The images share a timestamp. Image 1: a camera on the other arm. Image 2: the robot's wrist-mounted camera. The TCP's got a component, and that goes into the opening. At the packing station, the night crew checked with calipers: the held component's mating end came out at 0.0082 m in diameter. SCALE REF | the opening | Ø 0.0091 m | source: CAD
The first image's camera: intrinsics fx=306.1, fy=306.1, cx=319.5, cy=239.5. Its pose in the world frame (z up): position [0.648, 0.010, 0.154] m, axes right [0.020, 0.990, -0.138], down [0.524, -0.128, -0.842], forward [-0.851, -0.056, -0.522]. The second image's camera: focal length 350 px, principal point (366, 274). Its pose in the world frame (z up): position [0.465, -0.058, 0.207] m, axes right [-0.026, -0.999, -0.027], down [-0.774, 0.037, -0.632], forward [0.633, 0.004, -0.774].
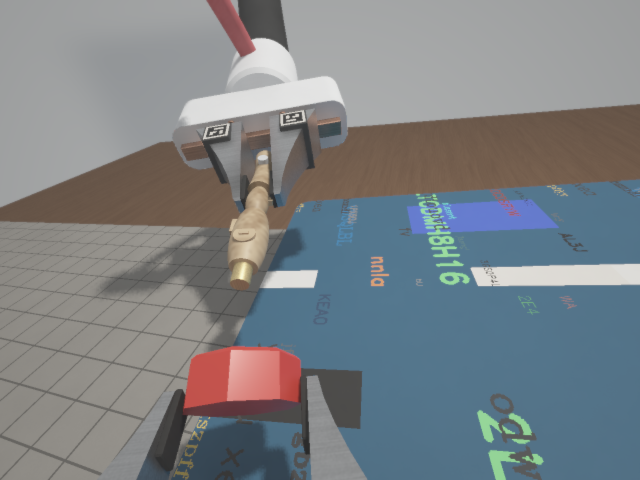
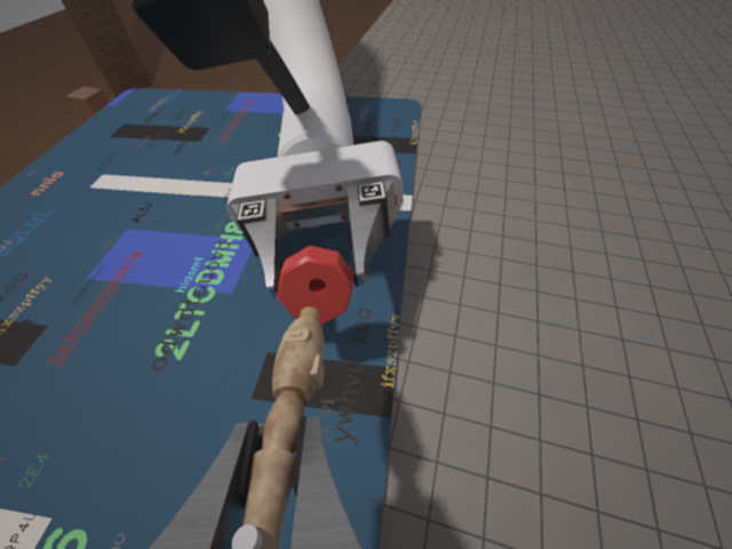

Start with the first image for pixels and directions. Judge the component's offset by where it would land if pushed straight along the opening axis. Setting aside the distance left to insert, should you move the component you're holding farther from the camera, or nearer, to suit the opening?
Farther
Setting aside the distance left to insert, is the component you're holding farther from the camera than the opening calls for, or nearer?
Nearer
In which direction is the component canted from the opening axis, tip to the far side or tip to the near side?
near side
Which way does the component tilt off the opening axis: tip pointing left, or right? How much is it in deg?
left, 7°
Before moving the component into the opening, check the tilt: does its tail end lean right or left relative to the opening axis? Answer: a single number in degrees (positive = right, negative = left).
7
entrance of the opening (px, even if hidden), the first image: (236, 358)
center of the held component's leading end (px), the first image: (239, 284)
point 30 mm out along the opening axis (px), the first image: (241, 284)
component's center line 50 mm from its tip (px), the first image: (256, 206)
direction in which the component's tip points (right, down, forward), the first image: [0.00, 0.72, -0.70]
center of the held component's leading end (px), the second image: (310, 313)
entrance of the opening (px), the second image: (317, 286)
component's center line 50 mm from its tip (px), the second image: (286, 418)
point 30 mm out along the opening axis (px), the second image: (310, 318)
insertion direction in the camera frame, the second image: [-0.02, -0.45, 0.89]
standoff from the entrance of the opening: 29 mm
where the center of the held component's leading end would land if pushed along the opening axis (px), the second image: (316, 282)
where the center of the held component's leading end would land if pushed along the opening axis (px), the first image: (234, 357)
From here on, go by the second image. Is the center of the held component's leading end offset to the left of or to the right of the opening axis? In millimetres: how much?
left, 1 mm
